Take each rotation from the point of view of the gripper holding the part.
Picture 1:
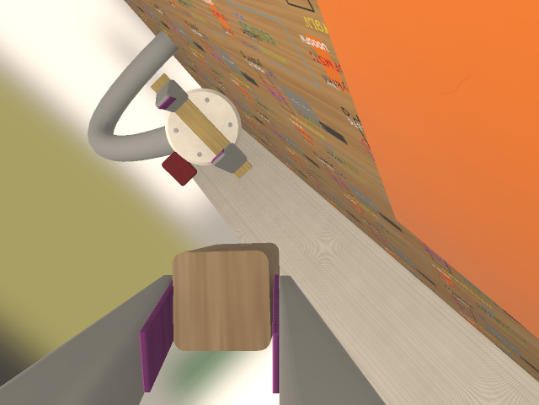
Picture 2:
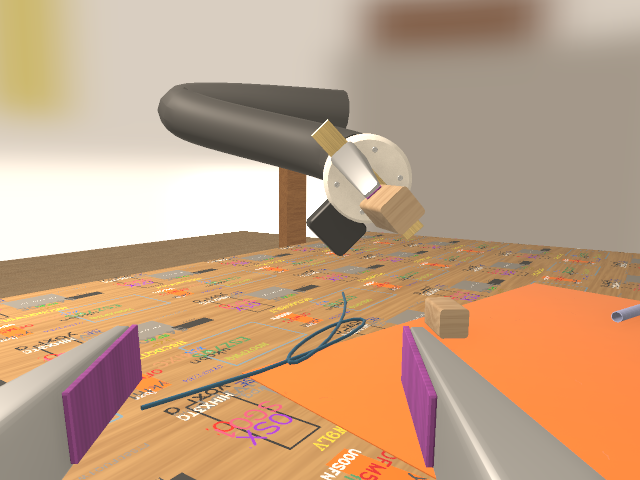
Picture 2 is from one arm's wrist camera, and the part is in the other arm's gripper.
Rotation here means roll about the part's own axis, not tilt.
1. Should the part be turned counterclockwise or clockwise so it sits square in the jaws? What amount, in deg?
Clockwise, 1.9°
